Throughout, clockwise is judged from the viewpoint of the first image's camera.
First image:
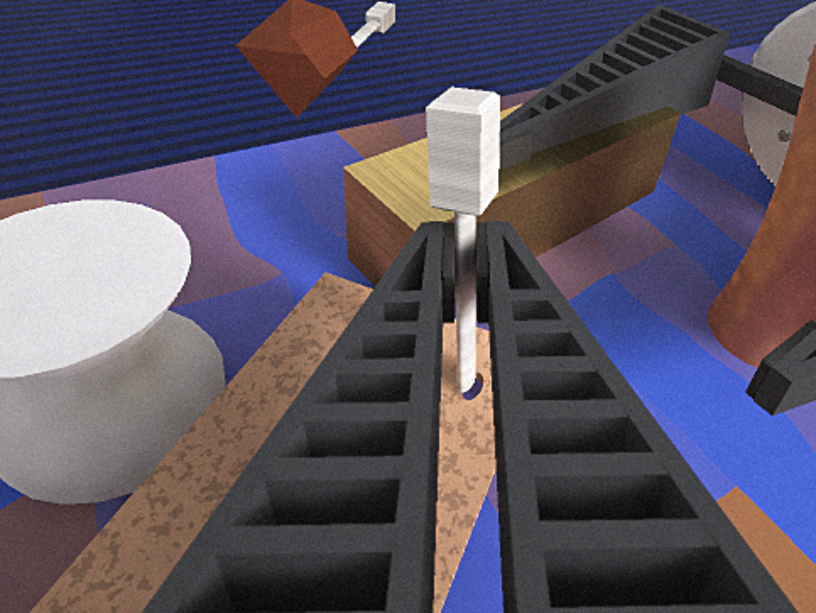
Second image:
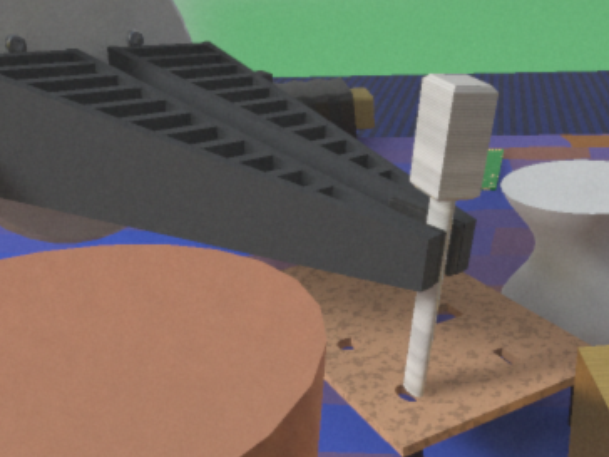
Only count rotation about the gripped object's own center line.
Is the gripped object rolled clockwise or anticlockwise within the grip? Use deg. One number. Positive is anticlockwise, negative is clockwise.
-22
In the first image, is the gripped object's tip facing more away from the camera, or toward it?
Away
